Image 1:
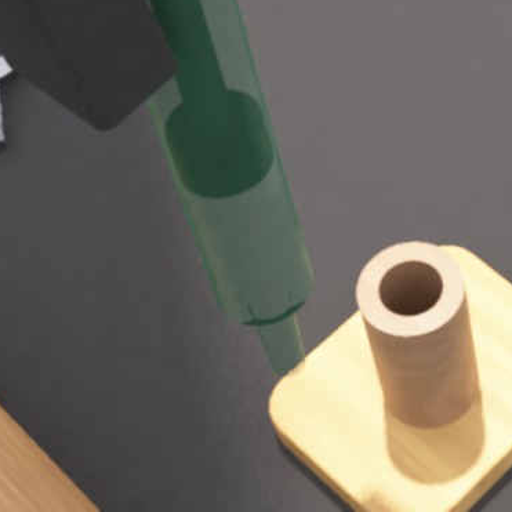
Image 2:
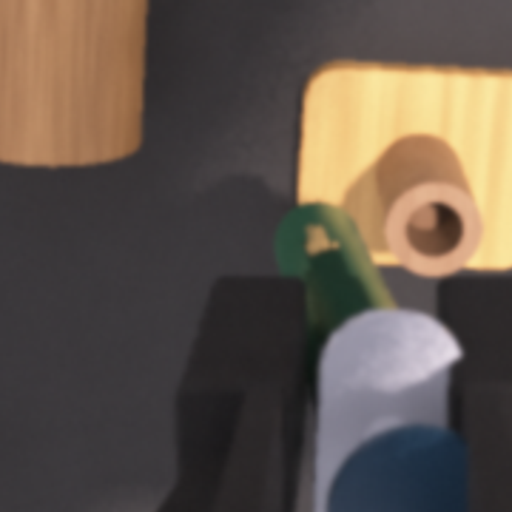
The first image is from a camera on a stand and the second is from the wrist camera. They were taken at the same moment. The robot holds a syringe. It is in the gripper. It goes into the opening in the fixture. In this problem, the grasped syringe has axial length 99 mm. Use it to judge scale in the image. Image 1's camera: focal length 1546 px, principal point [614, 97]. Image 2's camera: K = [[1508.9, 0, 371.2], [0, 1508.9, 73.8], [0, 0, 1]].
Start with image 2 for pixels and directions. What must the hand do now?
Tilt the syringe's rear end 5.0° left and 4.4° farther from the camera, pivoting on its tip. Move the syringe 17.5 mm right and 6.0 mm farther from the camera. Then push it straight in.
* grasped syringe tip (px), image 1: [289, 363]
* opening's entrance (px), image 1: [410, 288]
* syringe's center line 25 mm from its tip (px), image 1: [248, 235]
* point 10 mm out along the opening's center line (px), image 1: [402, 247]
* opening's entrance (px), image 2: [434, 229]
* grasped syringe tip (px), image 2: [307, 215]
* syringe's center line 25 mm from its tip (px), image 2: [324, 261]
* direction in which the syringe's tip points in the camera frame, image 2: [-0.12, -0.14, 0.98]
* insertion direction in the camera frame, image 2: [-0.05, -0.23, 0.97]
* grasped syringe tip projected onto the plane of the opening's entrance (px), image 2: [307, 209]
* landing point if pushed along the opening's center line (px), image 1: [292, 373]
